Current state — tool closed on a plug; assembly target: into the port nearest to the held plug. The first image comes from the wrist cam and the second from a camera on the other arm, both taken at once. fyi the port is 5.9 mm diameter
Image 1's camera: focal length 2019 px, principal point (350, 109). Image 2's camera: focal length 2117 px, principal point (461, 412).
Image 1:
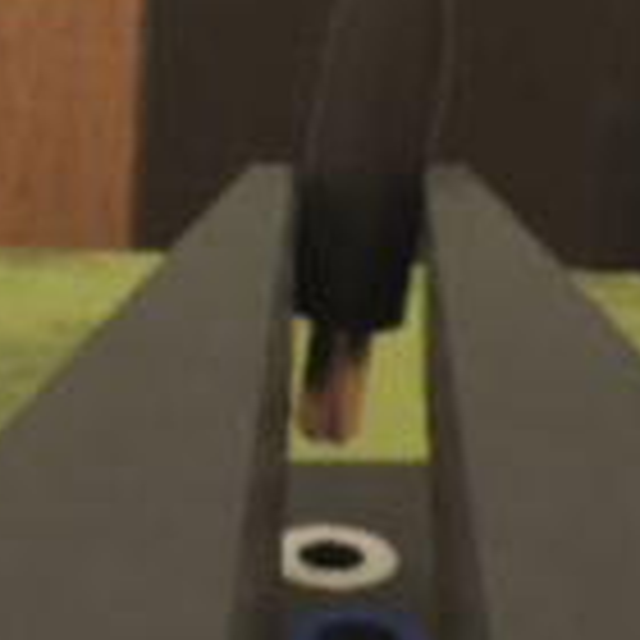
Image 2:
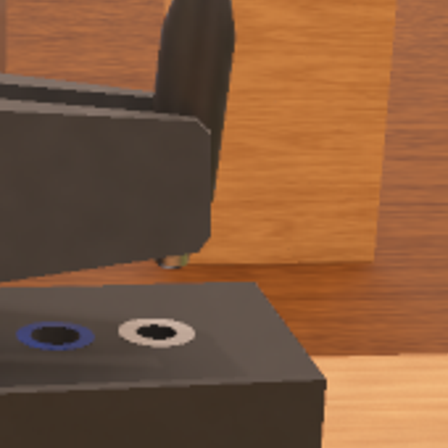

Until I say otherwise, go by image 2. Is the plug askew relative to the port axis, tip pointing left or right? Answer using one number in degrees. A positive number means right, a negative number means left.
-4
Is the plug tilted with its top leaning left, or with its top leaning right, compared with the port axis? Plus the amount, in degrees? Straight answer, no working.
4° right
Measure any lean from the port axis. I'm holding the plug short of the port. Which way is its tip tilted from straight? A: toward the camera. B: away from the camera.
B
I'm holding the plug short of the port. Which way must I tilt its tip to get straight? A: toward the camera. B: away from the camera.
A
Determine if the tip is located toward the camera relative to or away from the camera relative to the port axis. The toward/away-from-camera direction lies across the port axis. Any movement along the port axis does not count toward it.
away
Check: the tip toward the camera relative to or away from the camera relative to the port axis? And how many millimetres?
1 mm away
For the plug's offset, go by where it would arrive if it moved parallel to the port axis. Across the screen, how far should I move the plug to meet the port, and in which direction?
1 mm to the left
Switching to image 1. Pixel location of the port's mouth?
(331, 556)
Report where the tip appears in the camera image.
(324, 437)
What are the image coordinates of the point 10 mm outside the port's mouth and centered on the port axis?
(339, 447)
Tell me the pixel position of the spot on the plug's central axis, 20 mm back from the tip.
(362, 209)
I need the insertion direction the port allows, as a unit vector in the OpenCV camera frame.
[-0.07, 0.97, 0.24]
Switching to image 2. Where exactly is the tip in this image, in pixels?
(169, 263)
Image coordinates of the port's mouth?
(156, 332)
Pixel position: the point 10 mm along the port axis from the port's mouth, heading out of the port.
(159, 267)
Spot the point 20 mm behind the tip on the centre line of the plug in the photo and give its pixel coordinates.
(185, 133)
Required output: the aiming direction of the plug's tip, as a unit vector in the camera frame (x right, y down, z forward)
[-0.18, 0.87, 0.45]
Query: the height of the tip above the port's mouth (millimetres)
10
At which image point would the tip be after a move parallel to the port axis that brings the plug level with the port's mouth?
(166, 329)
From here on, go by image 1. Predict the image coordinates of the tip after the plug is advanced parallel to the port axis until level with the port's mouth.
(316, 547)
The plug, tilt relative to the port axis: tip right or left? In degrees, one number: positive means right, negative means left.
-5
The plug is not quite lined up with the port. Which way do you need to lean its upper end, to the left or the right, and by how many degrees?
To the left, 5°
